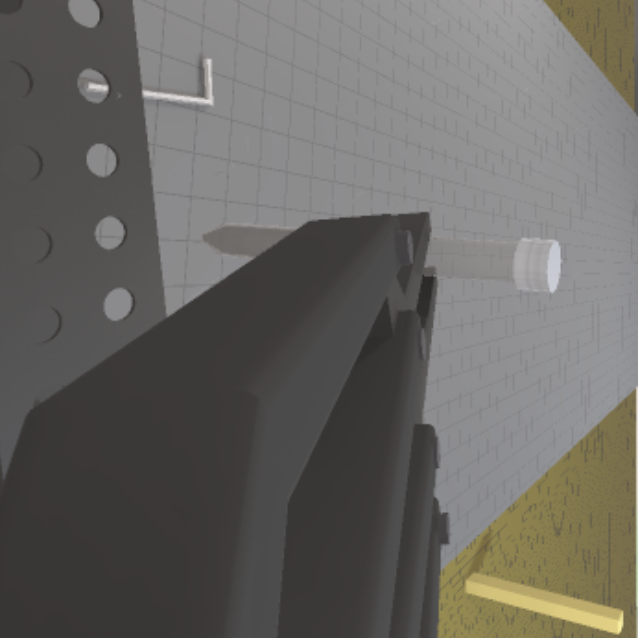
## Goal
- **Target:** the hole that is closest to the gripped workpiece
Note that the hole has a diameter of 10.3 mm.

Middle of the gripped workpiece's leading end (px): (202, 237)
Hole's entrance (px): (111, 232)
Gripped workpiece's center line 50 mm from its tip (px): (357, 250)
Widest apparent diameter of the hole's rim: 33 px
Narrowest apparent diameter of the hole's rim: 32 px
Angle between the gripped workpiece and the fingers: 68 degrees
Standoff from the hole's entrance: 44.2 mm
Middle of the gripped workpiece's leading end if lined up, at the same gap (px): (214, 232)
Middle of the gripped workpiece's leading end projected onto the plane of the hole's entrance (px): (99, 237)

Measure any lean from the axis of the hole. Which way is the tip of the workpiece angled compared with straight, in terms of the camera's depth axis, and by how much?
Toward the camera, 3°

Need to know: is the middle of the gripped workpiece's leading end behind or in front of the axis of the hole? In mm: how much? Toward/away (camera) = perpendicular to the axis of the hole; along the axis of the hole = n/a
In front, 3.9 mm

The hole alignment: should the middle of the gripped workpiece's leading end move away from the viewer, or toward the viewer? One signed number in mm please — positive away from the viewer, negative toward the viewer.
3.9

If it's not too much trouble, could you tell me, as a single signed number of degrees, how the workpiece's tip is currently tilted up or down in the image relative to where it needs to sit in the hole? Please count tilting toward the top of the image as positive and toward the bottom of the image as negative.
+3°
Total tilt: 4 degrees
